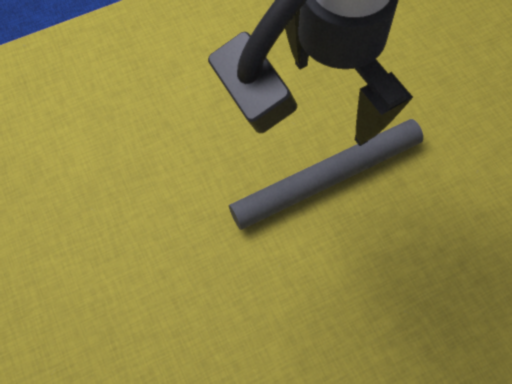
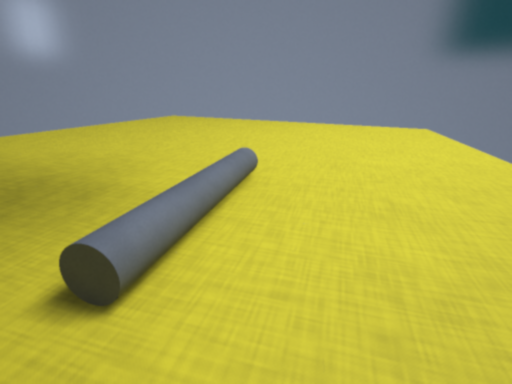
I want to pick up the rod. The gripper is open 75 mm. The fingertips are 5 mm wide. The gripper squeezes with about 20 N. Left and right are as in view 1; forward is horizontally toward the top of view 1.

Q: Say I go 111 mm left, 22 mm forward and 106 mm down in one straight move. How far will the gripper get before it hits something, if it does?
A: All the way
